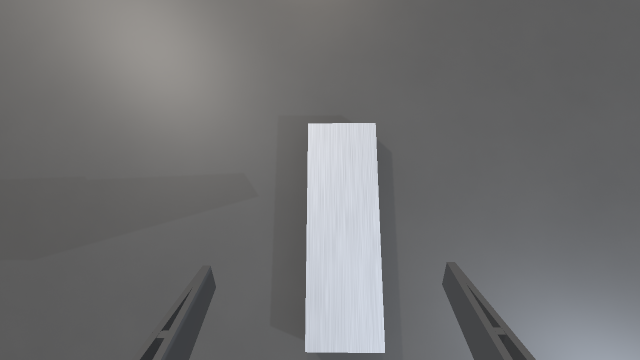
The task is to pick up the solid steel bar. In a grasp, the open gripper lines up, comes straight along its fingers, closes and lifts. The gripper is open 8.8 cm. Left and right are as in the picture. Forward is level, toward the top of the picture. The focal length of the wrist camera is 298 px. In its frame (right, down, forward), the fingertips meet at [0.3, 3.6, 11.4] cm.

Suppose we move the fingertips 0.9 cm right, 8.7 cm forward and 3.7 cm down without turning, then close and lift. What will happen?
The fingers miss it, and close on air.

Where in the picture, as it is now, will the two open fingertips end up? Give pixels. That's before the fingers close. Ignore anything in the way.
[265, 111] and [420, 107]

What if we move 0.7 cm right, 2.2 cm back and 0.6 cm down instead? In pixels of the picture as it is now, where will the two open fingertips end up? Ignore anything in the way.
[233, 335] and [462, 333]

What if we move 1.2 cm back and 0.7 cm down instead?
[217, 306] and [439, 304]
